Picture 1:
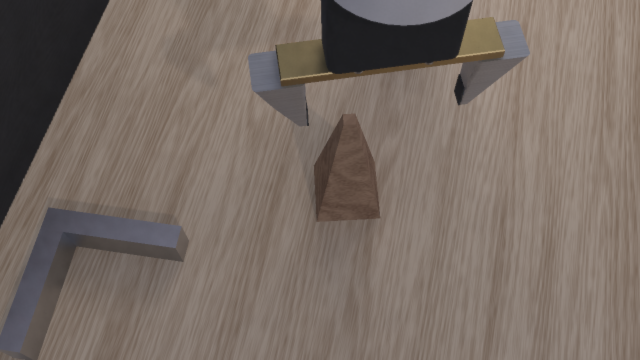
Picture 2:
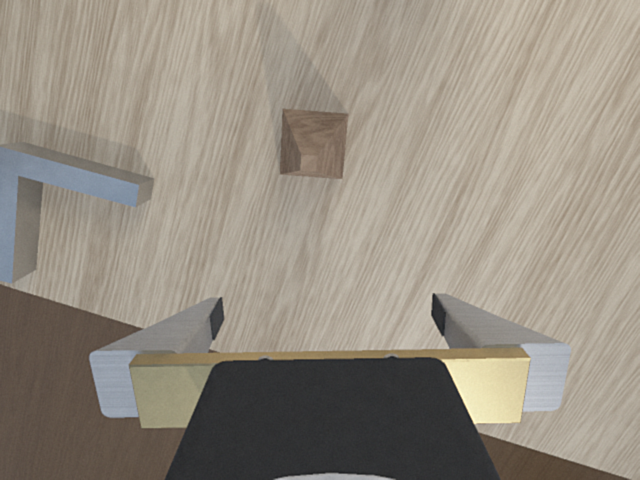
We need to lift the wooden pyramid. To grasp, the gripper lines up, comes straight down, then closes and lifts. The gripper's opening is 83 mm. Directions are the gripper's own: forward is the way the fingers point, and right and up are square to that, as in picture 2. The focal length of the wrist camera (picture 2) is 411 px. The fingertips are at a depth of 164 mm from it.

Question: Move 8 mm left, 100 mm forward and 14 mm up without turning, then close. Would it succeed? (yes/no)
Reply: no

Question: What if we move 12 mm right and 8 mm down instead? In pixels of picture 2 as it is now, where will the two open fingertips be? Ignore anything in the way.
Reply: (256, 324) and (461, 320)

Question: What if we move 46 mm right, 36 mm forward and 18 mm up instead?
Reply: (335, 236) and (512, 232)

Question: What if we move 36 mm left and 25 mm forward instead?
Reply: (157, 283) and (337, 280)

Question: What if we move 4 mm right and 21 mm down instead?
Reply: (237, 352) and (438, 349)
